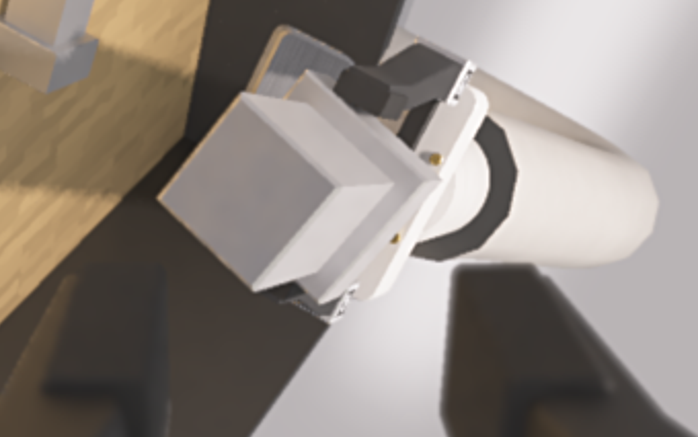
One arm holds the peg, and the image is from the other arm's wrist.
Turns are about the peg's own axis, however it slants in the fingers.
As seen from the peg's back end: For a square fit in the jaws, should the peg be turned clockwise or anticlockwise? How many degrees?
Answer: clockwise, 14 deg
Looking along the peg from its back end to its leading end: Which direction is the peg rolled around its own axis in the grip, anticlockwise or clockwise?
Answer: anticlockwise
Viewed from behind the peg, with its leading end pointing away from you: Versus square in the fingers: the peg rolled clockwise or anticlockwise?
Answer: anticlockwise
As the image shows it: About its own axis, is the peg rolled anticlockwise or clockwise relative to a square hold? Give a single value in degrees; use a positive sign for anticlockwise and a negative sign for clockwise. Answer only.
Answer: -14
